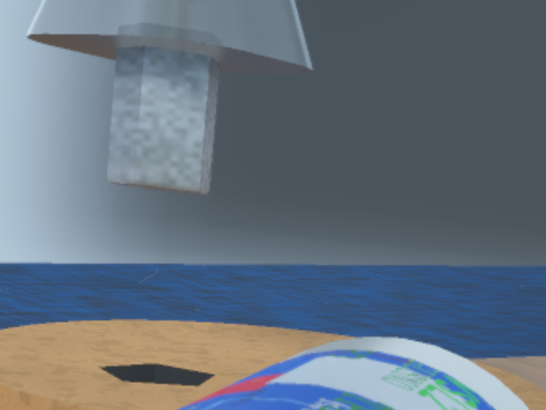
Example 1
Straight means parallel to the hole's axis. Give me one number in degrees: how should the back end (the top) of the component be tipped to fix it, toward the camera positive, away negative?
+7°

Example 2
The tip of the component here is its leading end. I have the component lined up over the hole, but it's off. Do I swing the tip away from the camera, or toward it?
Away from the camera.

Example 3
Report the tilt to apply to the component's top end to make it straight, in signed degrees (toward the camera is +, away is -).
+7°

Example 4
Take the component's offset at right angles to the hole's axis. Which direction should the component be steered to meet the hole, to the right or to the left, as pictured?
It should be steered to the right.
